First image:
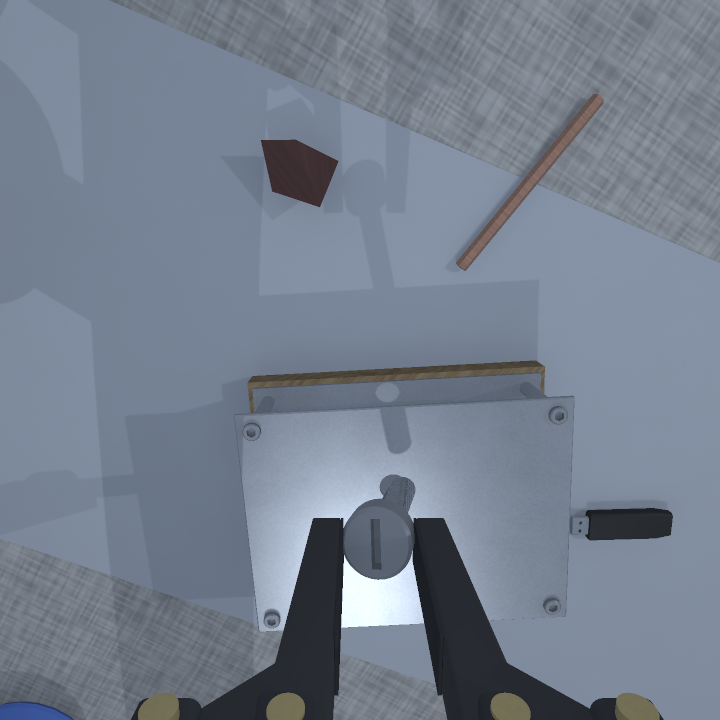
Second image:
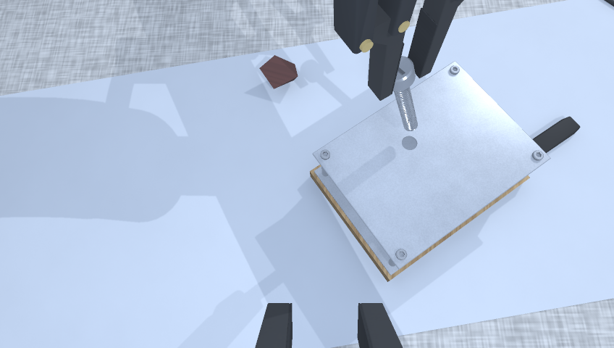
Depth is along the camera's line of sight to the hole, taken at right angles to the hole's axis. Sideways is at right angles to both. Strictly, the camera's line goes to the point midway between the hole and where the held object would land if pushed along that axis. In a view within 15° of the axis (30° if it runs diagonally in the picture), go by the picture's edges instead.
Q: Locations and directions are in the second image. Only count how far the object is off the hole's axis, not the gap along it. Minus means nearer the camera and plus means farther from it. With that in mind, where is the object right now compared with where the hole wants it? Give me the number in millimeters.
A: +4.5 mm
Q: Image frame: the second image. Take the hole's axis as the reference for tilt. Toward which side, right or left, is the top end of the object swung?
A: left
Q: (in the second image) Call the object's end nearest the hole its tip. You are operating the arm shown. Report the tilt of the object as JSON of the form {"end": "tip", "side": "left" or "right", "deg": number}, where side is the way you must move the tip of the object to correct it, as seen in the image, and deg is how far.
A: {"end": "tip", "side": "left", "deg": 18}
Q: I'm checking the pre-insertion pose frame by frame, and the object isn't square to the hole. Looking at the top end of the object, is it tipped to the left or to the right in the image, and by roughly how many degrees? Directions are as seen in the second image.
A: To the left, about 18°
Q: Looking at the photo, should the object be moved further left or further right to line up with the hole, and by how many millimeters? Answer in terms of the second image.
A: Further right, 3.2 mm
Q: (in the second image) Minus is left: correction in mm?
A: 3.2 mm
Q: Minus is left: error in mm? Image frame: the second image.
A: -3.2 mm
